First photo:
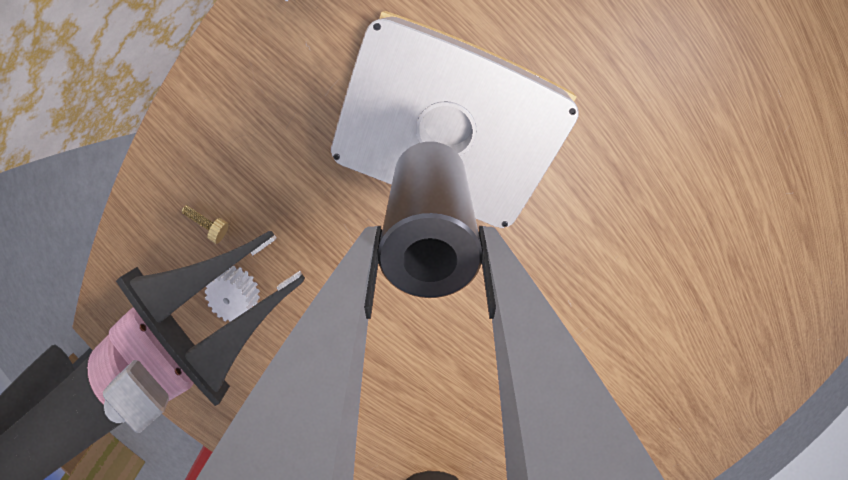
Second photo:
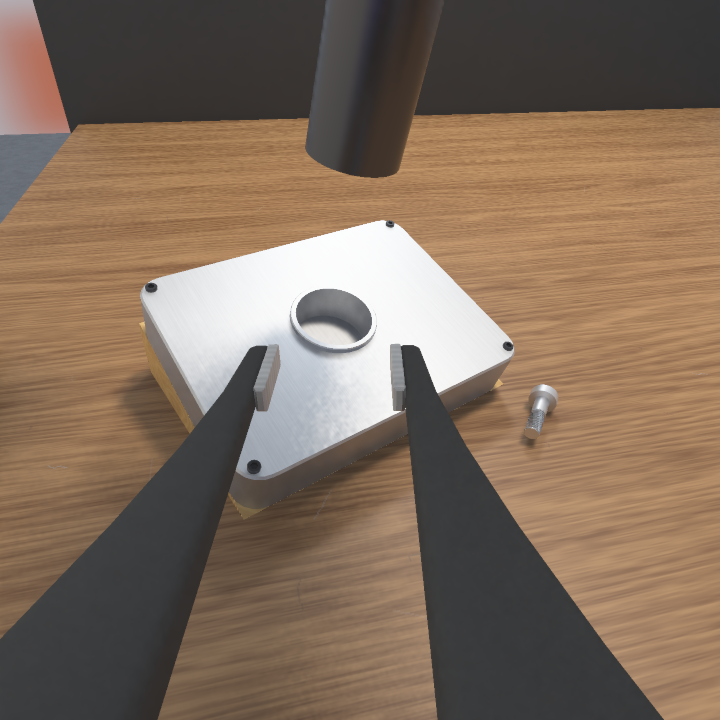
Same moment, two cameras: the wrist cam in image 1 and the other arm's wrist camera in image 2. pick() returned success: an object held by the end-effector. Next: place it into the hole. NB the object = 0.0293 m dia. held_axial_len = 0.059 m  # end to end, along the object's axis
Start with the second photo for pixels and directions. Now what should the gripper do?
Swing the object's tail end 8.4° closer to the camera, pivoting on its tip. Shift the object 5.3 mm right and 2.4 mm closer to the camera. Then slide it straight in.
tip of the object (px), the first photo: (430, 175)
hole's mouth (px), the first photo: (445, 131)
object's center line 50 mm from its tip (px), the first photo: (430, 242)
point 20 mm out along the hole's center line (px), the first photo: (442, 144)
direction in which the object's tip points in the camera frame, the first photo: [0.00, -0.55, 0.83]
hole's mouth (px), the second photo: (334, 315)
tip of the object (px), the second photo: (353, 155)
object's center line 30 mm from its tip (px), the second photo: (375, 45)
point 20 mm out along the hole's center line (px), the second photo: (342, 278)
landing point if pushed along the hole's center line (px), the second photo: (322, 308)
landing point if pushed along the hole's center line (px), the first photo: (445, 121)
